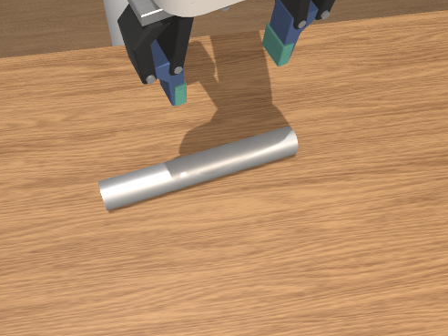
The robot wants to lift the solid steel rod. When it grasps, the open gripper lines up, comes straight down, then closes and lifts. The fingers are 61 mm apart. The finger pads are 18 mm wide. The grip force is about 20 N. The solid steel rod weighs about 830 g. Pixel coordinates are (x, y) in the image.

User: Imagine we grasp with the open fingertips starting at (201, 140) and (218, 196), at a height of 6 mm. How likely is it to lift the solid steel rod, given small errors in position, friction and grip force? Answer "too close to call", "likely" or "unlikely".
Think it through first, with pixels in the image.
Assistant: Way in: clear.
The fingers overlap it by 21 mm from their tips.
Width at the pads: 28 mm
Once gripped, the pads press on it about 5° from head-on.
Weight: about 830 g
Center of mass: (199, 167), 10 mm horizontally from the middle of where it's gripped
The pads can hold that.
Answer: likely
